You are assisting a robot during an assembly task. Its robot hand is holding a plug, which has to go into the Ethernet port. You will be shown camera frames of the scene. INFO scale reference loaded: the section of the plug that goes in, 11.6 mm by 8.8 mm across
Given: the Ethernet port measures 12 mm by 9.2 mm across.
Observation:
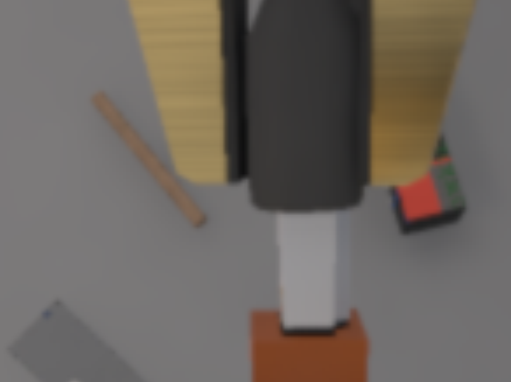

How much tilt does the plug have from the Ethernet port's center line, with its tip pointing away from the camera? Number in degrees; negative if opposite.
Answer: 0

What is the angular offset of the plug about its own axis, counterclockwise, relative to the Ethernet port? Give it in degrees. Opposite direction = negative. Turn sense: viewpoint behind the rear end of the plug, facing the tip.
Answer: 0

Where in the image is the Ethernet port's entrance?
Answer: (306, 323)

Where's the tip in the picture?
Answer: (306, 316)

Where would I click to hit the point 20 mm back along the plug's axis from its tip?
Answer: (305, 163)

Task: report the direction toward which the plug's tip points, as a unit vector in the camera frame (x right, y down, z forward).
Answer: [0.03, 0.94, 0.34]

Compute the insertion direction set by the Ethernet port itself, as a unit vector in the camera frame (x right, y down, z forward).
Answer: [0.03, 0.94, 0.34]

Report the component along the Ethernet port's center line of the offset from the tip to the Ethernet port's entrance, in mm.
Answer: 1

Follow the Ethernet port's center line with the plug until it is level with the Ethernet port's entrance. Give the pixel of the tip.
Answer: (306, 323)
